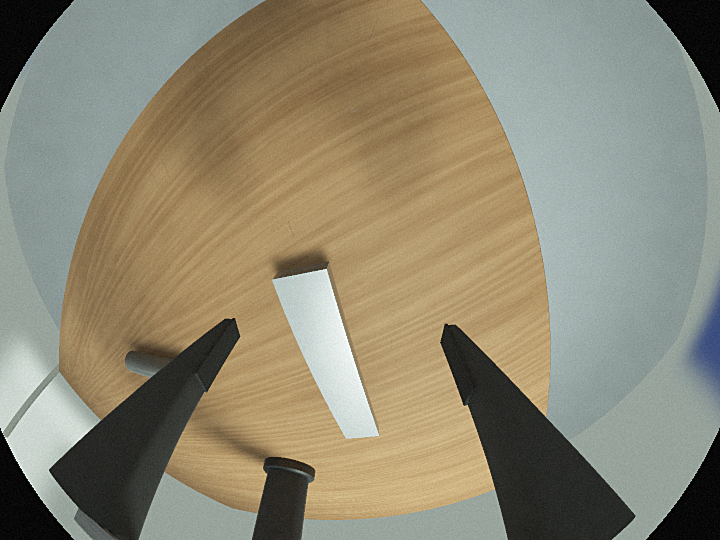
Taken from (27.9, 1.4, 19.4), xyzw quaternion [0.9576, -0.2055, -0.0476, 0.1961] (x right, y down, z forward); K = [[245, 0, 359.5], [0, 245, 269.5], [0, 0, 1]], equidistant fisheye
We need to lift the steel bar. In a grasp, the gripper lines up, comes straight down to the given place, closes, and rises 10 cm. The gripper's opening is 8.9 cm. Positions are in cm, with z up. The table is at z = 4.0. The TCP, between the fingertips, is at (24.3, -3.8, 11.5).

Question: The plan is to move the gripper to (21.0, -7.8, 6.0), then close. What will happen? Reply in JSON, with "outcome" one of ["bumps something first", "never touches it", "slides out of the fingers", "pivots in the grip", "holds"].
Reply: {"outcome": "never touches it"}

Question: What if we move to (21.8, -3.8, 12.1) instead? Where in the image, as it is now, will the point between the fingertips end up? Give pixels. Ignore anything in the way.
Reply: (281, 359)

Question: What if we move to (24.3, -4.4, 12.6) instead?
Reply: (340, 362)

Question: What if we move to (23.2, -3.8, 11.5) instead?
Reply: (313, 341)
